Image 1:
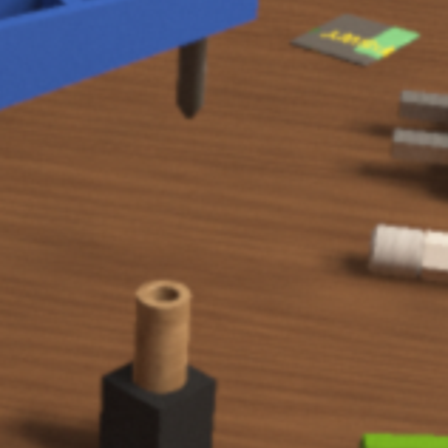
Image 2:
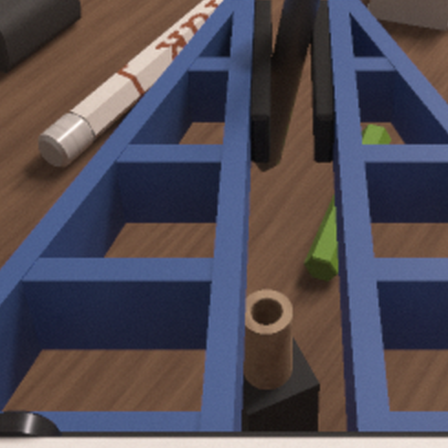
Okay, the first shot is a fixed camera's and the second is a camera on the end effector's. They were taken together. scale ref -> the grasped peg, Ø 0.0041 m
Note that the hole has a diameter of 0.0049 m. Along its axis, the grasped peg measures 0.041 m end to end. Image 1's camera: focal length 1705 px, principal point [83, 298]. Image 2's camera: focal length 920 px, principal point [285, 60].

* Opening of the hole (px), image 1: [163, 293]
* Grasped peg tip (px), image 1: [188, 116]
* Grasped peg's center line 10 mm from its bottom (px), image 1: [192, 57]
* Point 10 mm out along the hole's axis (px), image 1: [166, 235]
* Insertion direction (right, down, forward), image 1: [-0.02, 0.86, 0.50]
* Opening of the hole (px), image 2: [266, 311]
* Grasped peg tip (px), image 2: [263, 168]
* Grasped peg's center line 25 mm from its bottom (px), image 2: [294, 33]
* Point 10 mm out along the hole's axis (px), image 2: [265, 270]
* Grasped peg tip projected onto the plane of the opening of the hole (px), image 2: [266, 298]
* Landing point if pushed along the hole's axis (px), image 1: [178, 291]

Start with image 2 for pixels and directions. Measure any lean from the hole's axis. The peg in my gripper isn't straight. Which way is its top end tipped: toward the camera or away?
Toward the camera.

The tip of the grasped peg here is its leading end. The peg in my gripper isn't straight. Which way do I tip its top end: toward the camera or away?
Away from the camera.

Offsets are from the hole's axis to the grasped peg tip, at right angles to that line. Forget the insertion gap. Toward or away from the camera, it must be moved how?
Toward the camera

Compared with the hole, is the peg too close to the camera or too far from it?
Too far

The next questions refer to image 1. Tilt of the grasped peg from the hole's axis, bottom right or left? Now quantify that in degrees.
0.0°
